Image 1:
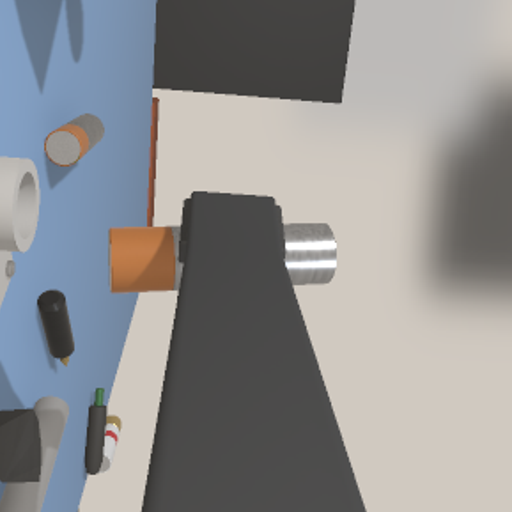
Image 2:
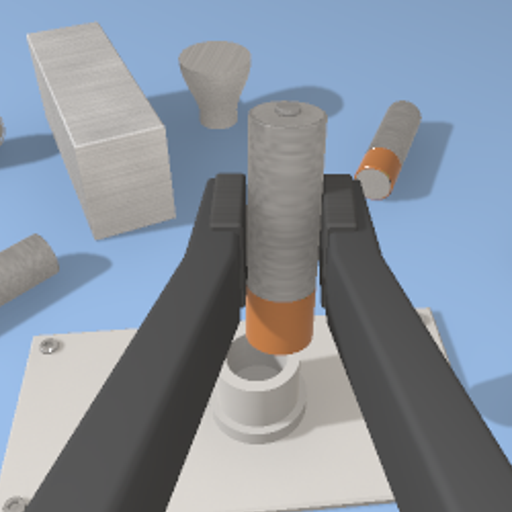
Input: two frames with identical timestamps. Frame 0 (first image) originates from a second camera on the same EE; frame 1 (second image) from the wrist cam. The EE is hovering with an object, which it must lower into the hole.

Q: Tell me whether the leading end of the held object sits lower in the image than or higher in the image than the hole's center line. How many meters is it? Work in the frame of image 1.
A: Lower, 0.0108 m
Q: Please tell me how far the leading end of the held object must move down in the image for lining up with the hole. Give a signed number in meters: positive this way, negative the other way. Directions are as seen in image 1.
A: -0.0108
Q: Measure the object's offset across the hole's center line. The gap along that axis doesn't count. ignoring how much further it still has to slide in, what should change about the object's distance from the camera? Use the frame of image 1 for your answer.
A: make it farther
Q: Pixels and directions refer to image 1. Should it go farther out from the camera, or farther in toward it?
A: Farther out from the camera, 4.6 mm.
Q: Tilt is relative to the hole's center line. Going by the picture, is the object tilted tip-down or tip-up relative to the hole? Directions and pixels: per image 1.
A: tip-down
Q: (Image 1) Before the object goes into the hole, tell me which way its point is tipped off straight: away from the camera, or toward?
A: Toward
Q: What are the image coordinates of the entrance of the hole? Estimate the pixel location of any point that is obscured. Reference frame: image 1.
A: (27, 205)
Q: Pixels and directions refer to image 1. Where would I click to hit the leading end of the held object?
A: (109, 260)
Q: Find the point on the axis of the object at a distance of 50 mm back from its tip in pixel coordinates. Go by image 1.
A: (325, 253)
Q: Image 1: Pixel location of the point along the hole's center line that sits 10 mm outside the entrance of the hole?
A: (72, 208)
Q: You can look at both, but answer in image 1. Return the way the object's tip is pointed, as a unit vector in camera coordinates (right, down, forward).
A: [-0.98, 0.03, -0.22]
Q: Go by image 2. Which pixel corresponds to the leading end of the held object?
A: (279, 334)
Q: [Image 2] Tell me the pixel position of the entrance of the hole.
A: (257, 355)
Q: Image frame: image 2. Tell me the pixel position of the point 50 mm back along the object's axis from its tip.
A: (288, 112)
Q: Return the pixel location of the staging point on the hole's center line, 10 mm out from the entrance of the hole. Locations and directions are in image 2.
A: (256, 328)
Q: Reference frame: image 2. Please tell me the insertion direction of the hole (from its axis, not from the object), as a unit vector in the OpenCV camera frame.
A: [0.00, 0.78, 0.62]
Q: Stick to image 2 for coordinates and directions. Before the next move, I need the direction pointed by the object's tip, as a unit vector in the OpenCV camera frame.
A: [-0.03, 0.89, 0.46]
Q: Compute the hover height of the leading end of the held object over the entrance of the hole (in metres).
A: 0.0196 m
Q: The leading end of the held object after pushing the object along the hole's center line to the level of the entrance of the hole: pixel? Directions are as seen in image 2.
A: (279, 391)
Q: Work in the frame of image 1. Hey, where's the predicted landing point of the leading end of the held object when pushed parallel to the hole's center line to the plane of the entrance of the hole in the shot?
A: (17, 254)
